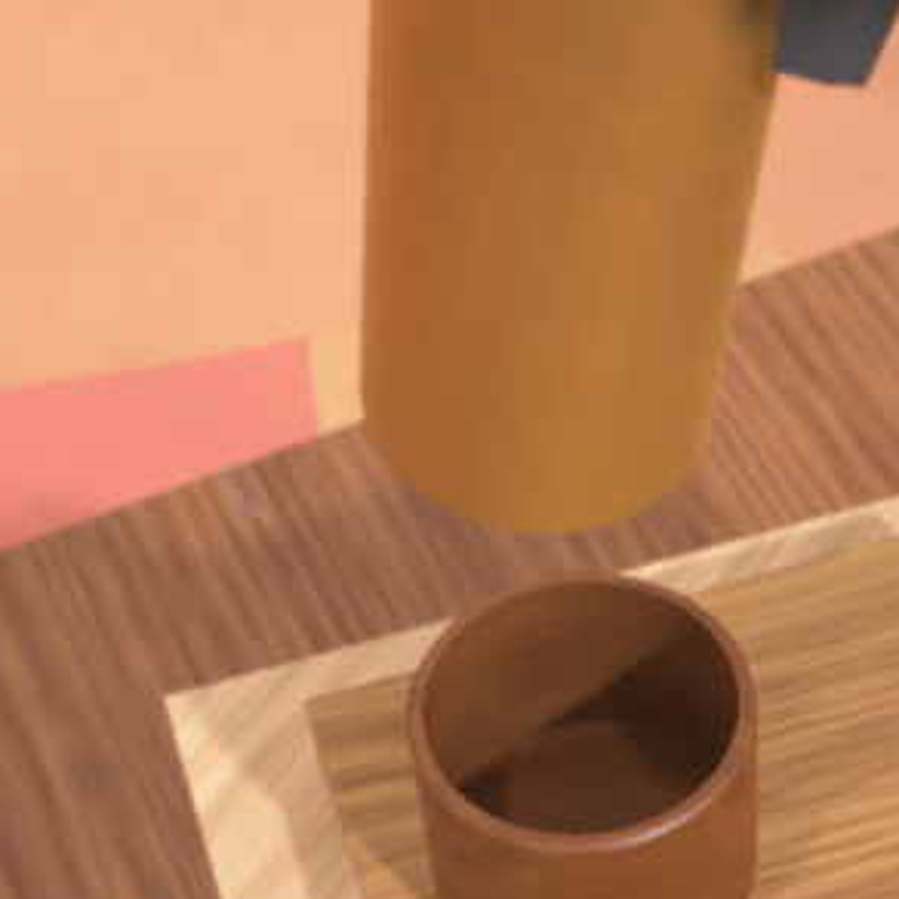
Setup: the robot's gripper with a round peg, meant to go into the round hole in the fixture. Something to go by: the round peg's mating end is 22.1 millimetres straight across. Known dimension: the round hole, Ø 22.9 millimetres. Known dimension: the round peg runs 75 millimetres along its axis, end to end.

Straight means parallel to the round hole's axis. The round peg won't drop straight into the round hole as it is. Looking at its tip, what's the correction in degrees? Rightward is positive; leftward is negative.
+8°
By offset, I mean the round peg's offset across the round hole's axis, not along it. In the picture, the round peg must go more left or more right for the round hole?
More right
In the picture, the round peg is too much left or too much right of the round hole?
Too much left
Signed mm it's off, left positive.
0.9 mm
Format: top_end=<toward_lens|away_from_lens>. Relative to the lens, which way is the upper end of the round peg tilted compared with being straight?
top_end=toward_lens
